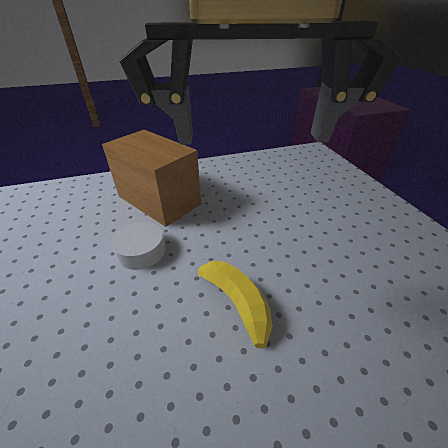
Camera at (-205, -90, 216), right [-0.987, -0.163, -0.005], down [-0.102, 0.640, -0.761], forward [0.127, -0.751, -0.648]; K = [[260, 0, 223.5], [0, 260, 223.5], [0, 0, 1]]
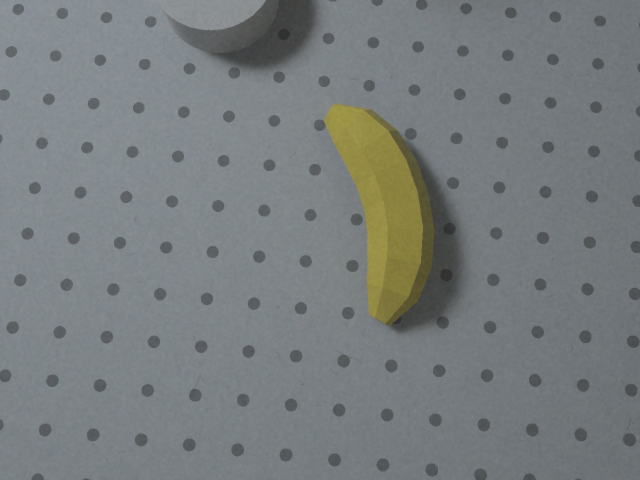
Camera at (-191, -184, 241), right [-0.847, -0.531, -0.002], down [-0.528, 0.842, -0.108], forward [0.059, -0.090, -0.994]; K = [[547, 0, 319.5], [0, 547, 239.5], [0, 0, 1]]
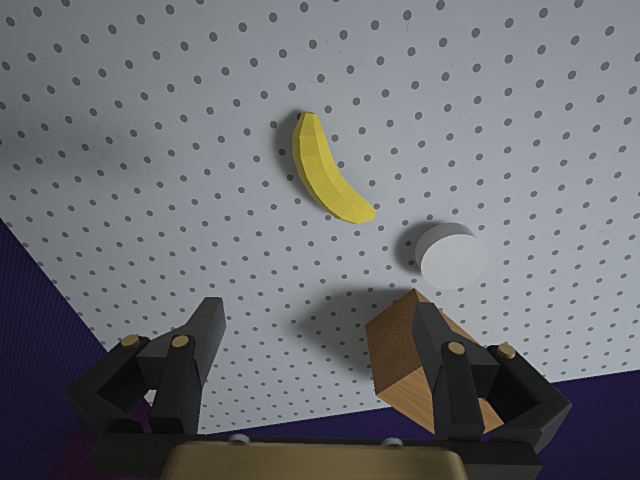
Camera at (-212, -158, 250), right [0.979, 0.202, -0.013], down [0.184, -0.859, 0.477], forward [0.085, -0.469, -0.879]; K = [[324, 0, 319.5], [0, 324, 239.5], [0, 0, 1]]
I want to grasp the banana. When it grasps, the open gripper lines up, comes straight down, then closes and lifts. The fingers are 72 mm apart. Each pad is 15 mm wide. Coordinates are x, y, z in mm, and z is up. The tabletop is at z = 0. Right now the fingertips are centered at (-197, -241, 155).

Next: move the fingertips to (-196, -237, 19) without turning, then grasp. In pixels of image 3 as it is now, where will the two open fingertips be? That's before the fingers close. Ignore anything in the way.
(276, 186) and (372, 188)

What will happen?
It slips out of the fingers as they lift.

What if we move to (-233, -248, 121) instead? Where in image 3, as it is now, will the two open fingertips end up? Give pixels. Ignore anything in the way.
(166, 263) and (318, 267)

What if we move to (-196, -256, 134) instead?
(237, 306) and (393, 310)

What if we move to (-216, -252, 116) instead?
(206, 270) and (350, 274)

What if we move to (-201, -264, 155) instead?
(212, 354) and (385, 358)

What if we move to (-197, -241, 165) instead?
(216, 332) and (420, 337)

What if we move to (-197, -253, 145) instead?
(228, 319) and (398, 323)

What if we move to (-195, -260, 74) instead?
(260, 249) and (374, 252)
